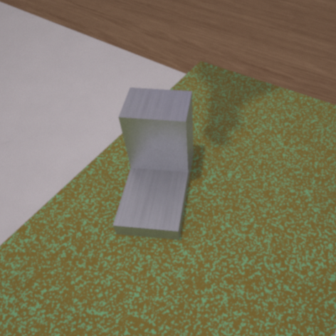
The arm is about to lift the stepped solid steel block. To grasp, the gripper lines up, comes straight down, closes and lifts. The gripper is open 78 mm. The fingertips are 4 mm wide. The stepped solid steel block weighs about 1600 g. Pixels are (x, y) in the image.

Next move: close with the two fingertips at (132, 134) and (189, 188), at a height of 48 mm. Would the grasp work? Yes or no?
No
